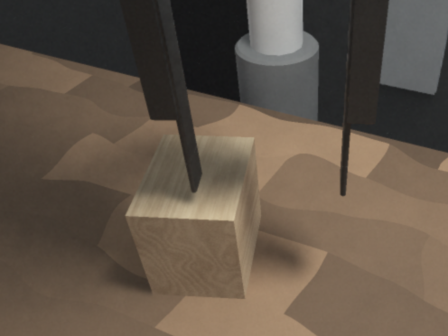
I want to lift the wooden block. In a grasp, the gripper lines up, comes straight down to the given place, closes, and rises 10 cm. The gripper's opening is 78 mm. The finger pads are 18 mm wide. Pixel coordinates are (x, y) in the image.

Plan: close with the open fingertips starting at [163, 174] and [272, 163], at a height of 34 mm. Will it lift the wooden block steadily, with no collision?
No
